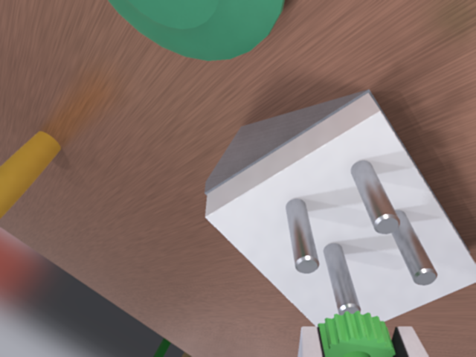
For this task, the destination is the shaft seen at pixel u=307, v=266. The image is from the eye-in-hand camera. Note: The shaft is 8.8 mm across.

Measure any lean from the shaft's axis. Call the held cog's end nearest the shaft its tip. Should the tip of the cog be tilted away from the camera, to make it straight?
Yes
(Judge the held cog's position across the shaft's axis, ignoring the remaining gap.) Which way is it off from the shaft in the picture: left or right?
Right
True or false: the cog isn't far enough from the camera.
False
